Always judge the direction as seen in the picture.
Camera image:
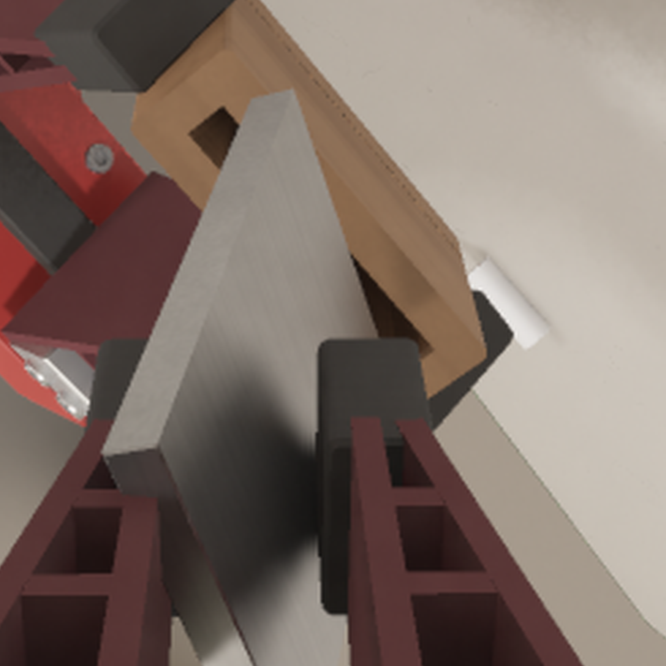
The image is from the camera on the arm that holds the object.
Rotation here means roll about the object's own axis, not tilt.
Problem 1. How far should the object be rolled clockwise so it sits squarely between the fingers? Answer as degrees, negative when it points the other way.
19
